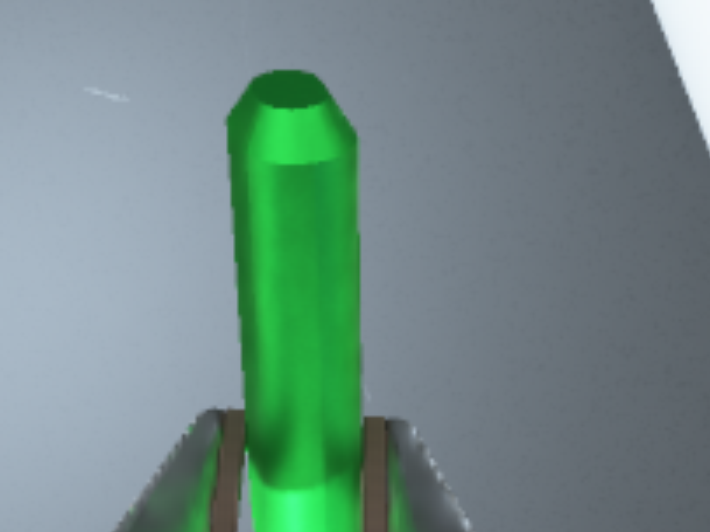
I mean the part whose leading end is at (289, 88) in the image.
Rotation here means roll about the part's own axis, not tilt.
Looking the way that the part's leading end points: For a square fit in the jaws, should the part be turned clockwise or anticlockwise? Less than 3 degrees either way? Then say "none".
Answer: anticlockwise

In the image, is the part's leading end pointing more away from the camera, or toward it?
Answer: toward
